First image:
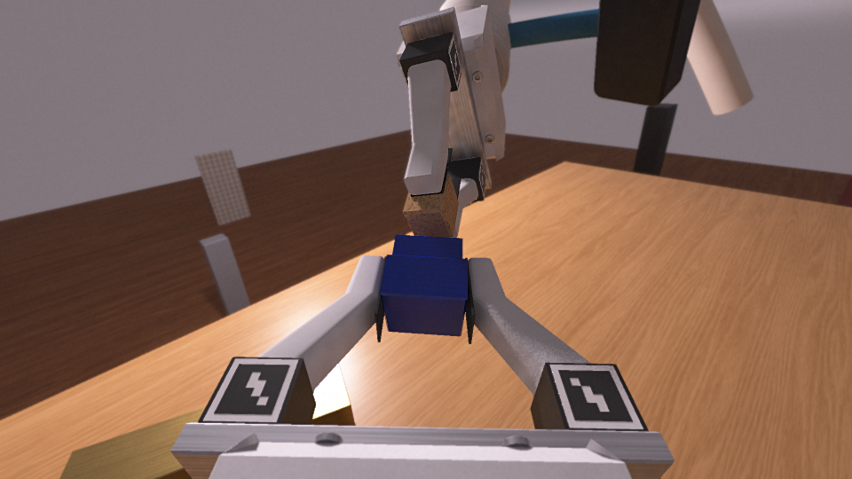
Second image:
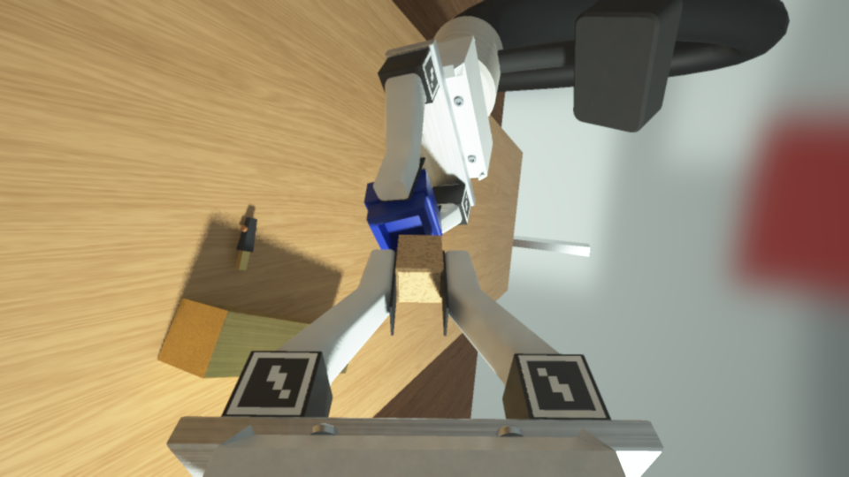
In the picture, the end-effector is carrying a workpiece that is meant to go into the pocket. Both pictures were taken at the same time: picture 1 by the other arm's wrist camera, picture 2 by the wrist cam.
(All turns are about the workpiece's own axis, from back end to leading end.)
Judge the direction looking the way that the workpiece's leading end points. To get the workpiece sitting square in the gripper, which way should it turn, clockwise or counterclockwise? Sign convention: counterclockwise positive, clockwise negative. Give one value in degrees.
0.0

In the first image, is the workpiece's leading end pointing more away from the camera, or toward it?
toward
